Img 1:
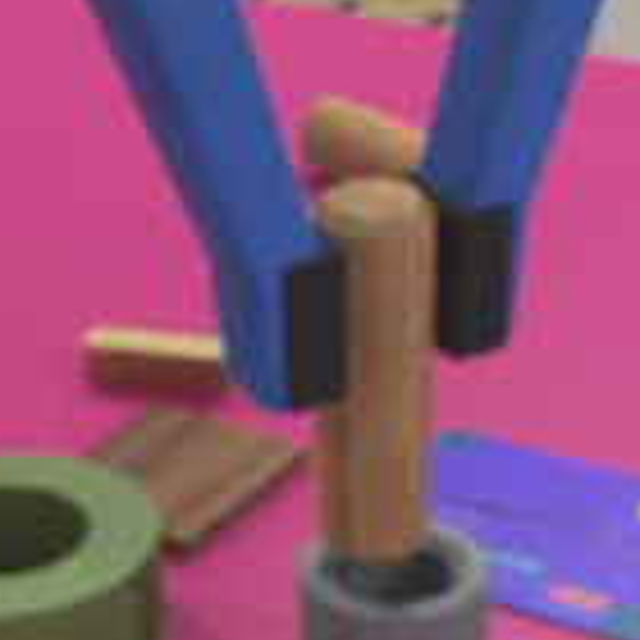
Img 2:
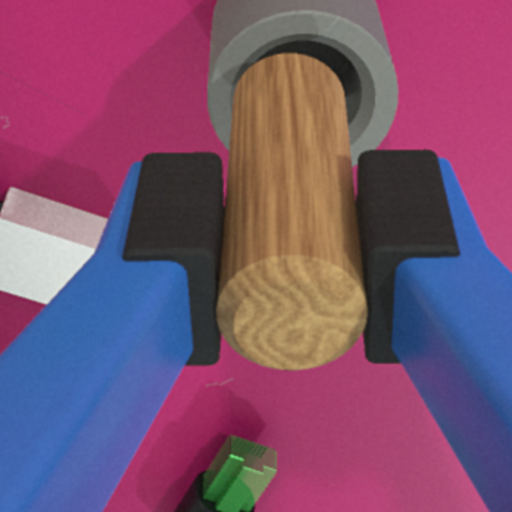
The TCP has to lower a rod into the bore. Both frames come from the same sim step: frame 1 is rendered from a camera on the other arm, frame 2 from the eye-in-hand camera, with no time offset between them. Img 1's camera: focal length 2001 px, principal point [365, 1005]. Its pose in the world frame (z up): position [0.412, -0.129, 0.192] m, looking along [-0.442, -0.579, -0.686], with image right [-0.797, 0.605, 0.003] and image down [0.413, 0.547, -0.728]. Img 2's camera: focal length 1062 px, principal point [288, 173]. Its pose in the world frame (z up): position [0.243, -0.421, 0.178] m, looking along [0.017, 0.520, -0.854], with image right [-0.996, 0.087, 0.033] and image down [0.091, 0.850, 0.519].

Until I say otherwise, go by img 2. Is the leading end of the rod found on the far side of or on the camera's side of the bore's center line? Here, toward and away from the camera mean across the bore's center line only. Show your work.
Img 2: tip at [289, 97], bore at [303, 100]
Img 1: tip at [373, 540], bore at [394, 564]
Let g be the gap along the axis, d the offset away from img 2's camera, and s the offset to the right in img 2
s ≈ -2.1 mm
In img 2 it looks -0.7 mm out along the axis: 0.46 g + 0.89 d + 0.01 s = -0.7
In img 1 it looks 3.6 mm out along the axis: 0.86 g - 0.4 d + 0.31 s = 3.6
Solving: g = 3.7 mm, d = -2.7 mm
Answer: Camera's side
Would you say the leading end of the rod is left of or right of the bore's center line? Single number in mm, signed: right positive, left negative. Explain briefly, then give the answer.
Tip at [289, 97], bore at [303, 100]
Gap along the axis ≈ 3.7 mm
Pushed straight in, it lands at [288, 86]
Its miss has a component of 13.5 px left
Scale that way ≈ 6.33 px/mm
Offset = 13.5 / 6.33 = 2.1 mm
Answer: -2.1
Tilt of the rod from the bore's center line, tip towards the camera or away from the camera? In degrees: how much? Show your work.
Tip at [289, 97]
50 mm back along its center line: [291, 306]
If it were straight, that would be at [303, 297]
The difference has a component of 8.5 px away from the camera
At about 6.9 px/mm, that's 8.5 / 6.9 = 1.2 mm
Its tail end leans asin(1.2 / 50) = 1° that way, so its tip points towards the camera
Answer: Towards, 1°
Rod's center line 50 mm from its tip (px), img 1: [371, 222]
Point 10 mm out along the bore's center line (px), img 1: [395, 506]
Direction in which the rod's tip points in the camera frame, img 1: [0.01, 0.70, 0.71]
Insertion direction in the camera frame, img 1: [0.00, 0.73, 0.69]
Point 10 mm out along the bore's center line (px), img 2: [306, 131]
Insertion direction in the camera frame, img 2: [-0.03, -0.52, 0.85]
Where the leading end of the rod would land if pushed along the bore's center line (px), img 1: [373, 561]
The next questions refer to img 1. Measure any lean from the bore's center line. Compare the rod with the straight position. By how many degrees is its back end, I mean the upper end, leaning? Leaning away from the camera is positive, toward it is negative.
-2°
